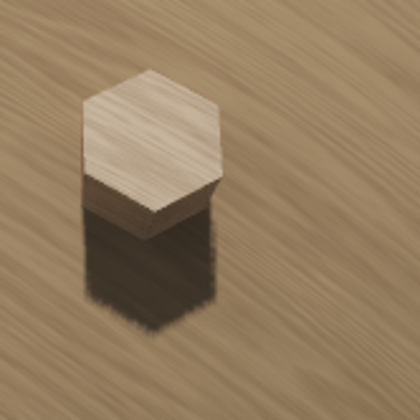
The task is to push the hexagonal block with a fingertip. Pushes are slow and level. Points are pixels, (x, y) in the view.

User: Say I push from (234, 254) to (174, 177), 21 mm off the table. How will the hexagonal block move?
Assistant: It slides along with almost no turn.
